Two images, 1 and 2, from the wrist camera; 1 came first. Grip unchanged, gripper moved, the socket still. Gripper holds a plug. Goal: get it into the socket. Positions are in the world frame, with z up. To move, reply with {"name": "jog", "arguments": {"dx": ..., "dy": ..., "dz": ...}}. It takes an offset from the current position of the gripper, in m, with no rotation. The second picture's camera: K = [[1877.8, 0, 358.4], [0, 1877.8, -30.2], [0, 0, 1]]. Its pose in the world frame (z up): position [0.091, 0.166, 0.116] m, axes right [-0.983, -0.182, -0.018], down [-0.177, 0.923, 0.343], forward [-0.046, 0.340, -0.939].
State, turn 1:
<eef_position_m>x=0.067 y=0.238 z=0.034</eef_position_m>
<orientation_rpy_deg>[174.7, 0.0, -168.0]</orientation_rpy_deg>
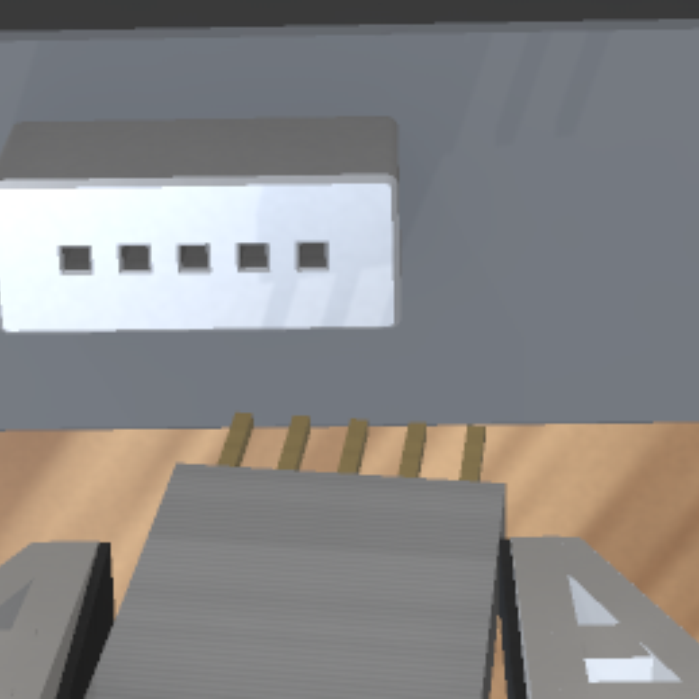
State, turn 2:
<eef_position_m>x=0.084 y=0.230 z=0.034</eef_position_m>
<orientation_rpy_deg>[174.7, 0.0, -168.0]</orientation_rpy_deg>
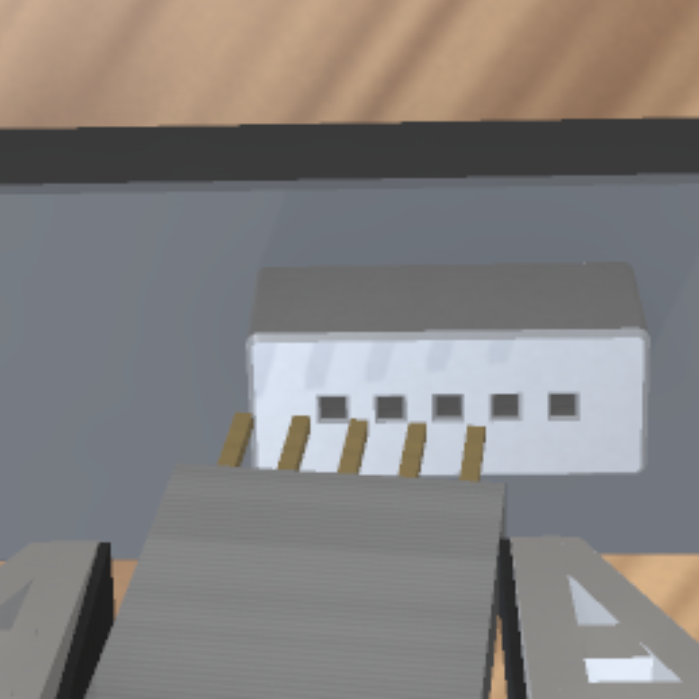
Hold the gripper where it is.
{"name": "jog", "arguments": {"dx": 0.000, "dy": 0.000, "dz": 0.000}}
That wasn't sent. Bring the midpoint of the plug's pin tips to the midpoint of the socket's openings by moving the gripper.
{"name": "jog", "arguments": {"dx": -0.005, "dy": -0.001, "dz": -0.002}}
